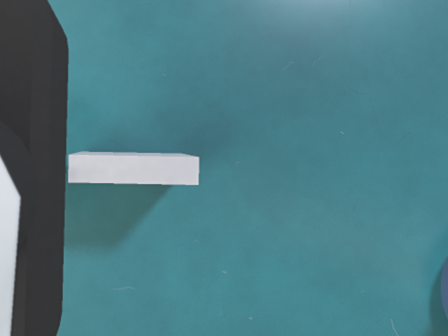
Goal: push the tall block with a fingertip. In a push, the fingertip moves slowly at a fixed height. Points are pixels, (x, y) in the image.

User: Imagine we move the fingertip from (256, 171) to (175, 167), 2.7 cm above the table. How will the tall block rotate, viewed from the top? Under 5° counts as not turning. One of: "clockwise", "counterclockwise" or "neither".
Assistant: neither
